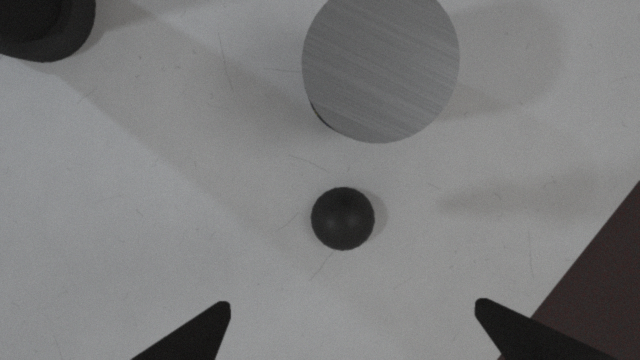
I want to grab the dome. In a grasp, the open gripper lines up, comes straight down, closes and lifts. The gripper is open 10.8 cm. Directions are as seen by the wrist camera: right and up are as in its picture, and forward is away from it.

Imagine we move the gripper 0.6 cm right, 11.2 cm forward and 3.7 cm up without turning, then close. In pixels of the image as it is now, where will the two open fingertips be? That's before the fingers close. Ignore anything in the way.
(277, 206) and (416, 205)

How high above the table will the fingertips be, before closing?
2.0 cm

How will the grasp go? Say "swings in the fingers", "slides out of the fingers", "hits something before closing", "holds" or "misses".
slides out of the fingers

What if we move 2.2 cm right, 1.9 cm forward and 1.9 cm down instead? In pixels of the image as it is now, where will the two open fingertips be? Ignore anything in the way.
(285, 334) and (501, 331)

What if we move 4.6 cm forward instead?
(252, 279) and (437, 277)

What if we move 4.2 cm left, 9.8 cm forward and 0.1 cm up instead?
(209, 257) and (356, 255)

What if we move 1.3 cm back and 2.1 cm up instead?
(222, 272) and (489, 269)
